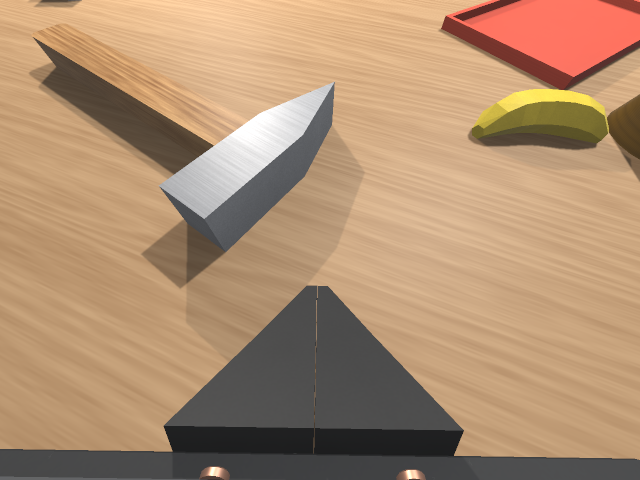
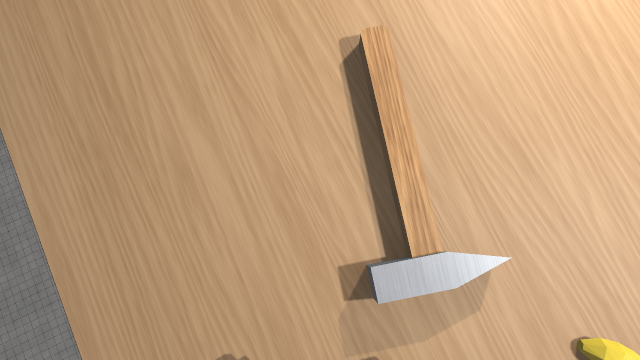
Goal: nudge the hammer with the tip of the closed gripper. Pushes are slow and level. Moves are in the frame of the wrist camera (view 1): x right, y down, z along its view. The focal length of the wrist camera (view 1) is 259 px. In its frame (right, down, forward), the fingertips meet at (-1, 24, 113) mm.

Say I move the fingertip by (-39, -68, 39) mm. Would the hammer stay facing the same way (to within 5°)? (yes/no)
yes

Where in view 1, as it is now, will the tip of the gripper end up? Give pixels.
(250, 165)

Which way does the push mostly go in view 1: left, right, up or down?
up

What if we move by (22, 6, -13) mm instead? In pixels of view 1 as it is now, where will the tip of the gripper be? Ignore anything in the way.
(374, 318)
